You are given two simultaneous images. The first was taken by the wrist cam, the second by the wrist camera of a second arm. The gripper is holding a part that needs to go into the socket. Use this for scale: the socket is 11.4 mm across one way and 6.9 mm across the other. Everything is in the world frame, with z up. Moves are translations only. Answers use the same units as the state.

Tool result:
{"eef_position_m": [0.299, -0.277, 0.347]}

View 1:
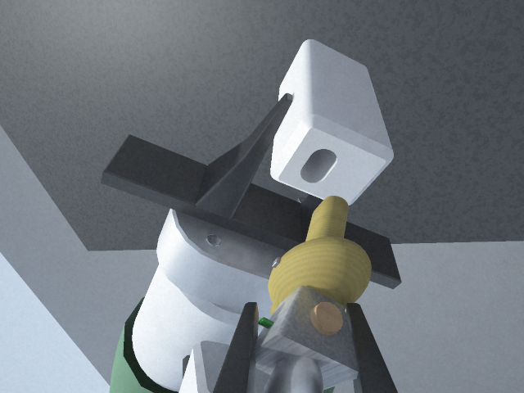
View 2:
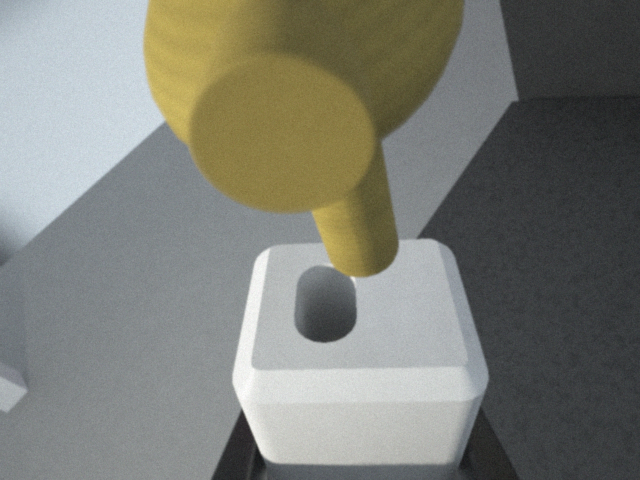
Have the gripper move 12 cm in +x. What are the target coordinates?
[0.419, -0.277, 0.347]
